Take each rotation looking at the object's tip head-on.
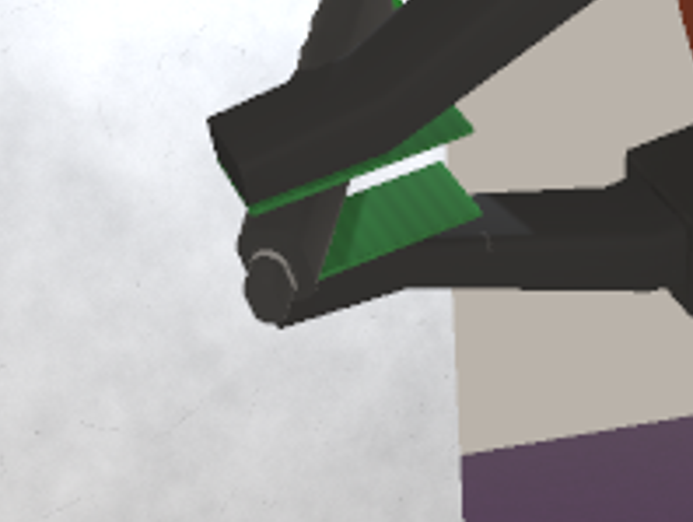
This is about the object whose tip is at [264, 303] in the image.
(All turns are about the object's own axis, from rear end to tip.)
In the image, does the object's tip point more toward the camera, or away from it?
Toward

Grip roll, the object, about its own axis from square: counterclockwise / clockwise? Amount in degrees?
8° counterclockwise
